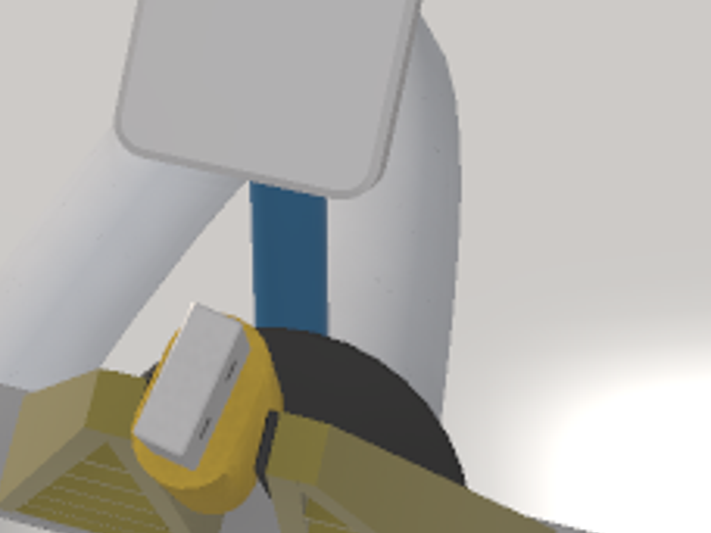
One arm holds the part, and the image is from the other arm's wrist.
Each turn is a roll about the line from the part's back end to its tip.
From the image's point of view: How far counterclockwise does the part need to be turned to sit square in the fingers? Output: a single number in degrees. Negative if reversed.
11
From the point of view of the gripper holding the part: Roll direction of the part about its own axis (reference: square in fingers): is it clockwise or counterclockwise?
counterclockwise
